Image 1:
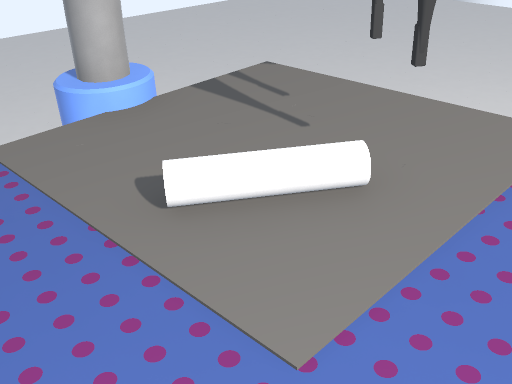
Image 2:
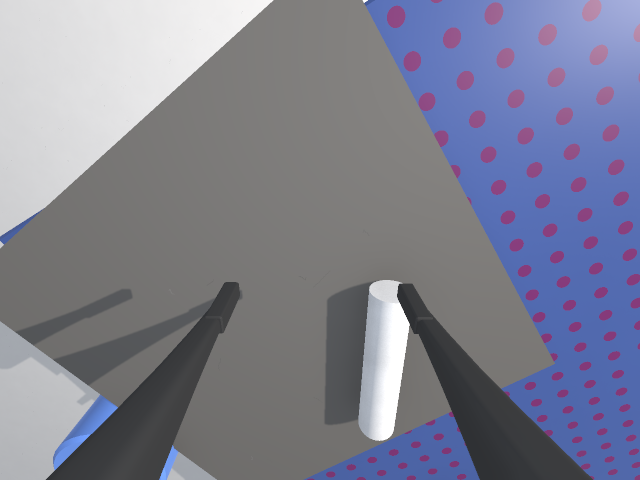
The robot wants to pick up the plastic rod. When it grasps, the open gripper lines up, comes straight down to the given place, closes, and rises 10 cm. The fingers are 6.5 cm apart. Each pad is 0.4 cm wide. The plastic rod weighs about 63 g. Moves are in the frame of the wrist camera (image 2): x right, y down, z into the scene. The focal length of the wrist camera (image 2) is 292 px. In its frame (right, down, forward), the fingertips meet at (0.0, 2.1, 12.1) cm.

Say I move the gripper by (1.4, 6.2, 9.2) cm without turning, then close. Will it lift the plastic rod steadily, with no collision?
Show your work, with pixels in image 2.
Open fingertips: (293, 352) and (383, 353)
Their height above the table: 0.6 cm
Way in: a finger hits the plastic rod at (390, 379).
Answer: No
